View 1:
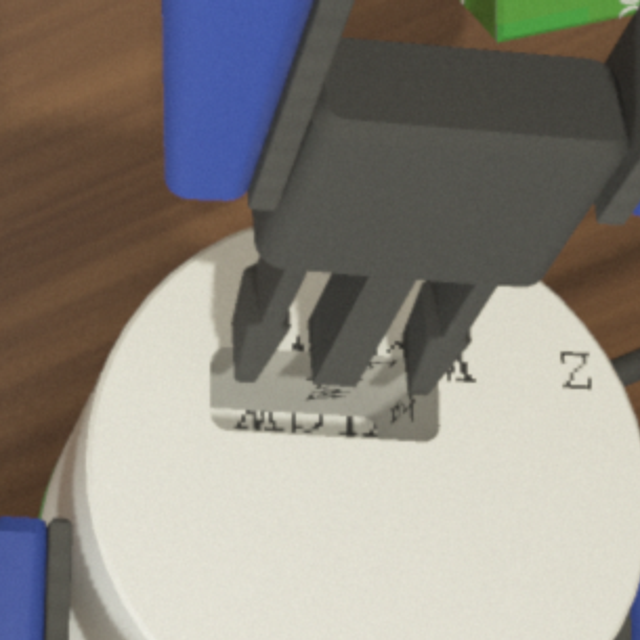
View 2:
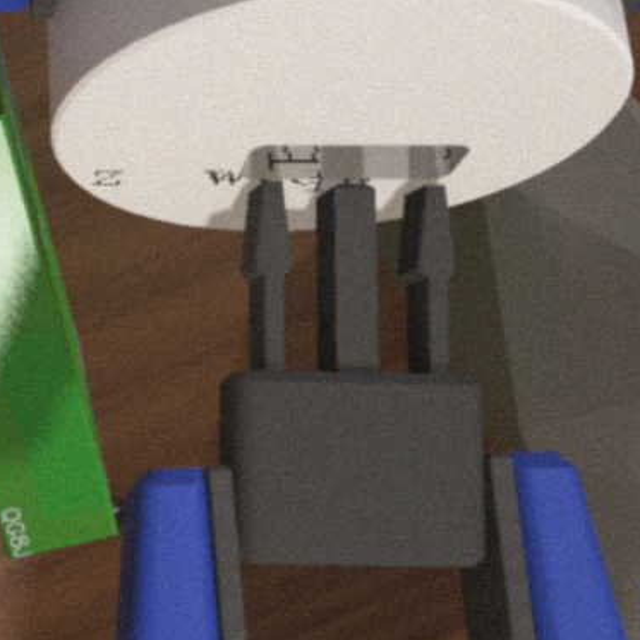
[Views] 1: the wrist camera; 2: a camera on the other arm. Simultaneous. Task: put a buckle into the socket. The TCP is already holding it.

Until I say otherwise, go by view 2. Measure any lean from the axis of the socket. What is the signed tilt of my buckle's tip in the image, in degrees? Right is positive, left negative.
5°
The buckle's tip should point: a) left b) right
a
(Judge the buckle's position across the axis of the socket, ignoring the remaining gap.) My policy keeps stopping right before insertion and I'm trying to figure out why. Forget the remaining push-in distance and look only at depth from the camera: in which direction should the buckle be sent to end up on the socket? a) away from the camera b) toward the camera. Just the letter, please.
b
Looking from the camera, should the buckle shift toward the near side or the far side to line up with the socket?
Near side
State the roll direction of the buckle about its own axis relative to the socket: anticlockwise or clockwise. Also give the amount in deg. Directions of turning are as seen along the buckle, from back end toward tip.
0°
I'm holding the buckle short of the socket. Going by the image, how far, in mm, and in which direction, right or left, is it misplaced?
0.9 mm, left
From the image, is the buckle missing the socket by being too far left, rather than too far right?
Yes
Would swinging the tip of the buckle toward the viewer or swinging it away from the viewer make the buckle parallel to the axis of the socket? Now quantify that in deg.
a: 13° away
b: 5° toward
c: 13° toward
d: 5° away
a
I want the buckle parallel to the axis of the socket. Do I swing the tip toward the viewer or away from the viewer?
Away
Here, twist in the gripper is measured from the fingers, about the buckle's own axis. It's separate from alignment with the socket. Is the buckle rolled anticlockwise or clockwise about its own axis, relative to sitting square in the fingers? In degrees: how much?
0°
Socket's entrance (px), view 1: (325, 394)
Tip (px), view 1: (329, 357)
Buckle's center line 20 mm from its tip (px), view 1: (403, 218)
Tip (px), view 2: (344, 188)
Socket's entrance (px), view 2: (352, 162)
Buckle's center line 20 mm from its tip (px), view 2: (347, 398)
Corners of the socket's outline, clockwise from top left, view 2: (253, 145), (475, 145), (446, 179), (235, 179)
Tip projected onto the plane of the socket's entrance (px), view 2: (343, 175)
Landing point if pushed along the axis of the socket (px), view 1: (325, 362)
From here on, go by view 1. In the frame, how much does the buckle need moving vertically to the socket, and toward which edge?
2.9 mm, toward the bottom edge
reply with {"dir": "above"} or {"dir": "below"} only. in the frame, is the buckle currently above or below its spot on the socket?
{"dir": "above"}
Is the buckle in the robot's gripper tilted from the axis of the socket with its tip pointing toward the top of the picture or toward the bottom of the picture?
Down
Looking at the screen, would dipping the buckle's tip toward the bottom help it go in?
No
